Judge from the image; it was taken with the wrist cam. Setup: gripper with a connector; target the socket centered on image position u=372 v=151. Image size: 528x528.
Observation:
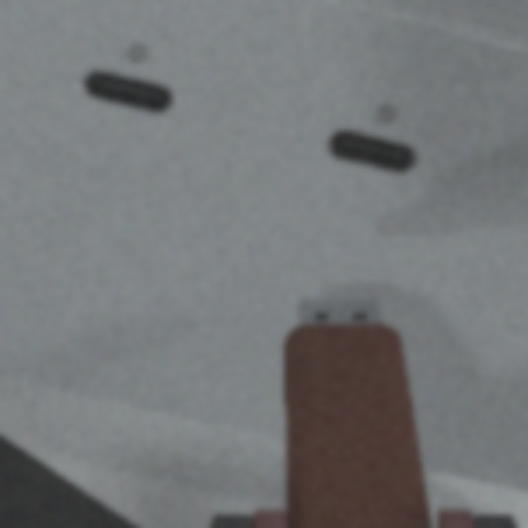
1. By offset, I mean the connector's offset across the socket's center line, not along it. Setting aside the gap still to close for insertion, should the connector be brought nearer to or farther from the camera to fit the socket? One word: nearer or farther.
nearer
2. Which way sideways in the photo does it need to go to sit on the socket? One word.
right
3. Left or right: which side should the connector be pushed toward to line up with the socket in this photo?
right
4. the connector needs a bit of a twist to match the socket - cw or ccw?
cw
